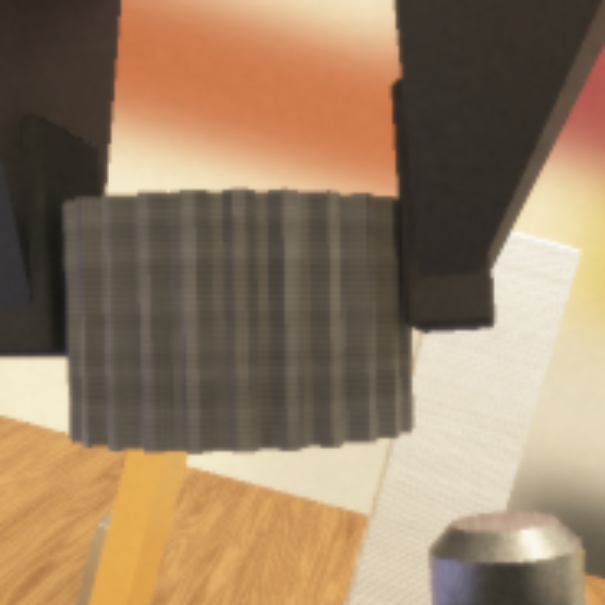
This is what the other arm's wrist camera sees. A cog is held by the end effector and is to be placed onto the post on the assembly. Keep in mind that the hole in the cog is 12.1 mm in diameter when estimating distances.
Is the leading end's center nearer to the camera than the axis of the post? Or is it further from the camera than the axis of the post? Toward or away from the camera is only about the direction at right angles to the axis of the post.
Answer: further
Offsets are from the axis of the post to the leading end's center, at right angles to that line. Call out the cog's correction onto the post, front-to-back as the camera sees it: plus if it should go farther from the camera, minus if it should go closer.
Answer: -23.4 mm
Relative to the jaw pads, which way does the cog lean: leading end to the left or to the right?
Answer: left
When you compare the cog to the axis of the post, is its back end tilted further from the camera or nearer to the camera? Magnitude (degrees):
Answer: nearer, 1 deg
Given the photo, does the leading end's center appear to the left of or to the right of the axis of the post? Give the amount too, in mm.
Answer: left, 21.6 mm
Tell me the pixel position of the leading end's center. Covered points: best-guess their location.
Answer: (244, 431)
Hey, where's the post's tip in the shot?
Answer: (502, 521)
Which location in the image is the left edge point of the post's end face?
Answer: (450, 525)
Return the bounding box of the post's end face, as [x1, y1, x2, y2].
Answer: [450, 511, 555, 532]
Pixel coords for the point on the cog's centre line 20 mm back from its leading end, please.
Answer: (240, 225)
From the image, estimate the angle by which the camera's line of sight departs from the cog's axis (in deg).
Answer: 84 deg
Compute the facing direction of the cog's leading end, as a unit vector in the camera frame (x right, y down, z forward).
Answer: [0.01, 1.00, 0.05]
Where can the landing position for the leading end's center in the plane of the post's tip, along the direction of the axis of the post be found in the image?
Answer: (249, 494)
